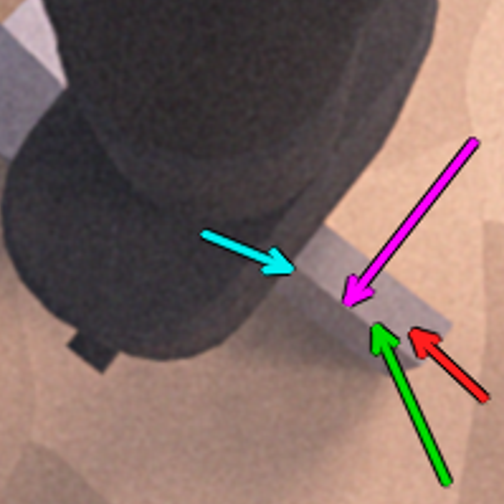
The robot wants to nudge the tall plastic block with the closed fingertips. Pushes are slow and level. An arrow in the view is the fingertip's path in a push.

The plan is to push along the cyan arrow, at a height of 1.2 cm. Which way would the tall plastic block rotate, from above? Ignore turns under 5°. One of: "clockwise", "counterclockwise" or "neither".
neither
